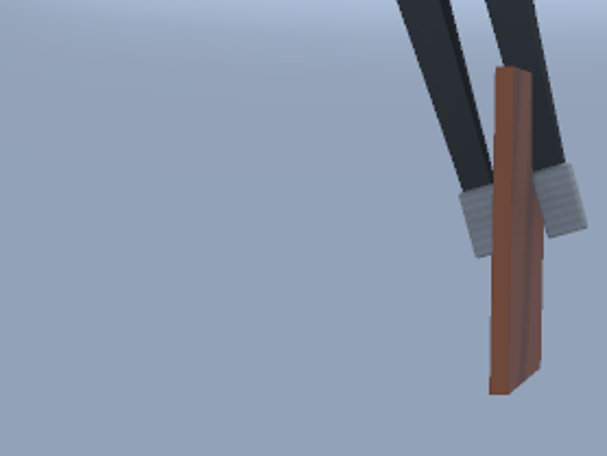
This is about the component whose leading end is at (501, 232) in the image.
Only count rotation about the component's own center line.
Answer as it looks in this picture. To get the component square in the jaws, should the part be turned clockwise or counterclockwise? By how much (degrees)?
counterclockwise, 16°
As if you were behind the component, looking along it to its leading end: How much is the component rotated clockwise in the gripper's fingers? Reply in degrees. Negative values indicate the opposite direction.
-16
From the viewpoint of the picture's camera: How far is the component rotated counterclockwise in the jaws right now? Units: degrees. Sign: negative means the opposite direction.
-16
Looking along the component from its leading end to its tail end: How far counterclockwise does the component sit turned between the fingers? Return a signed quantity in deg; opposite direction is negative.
-16
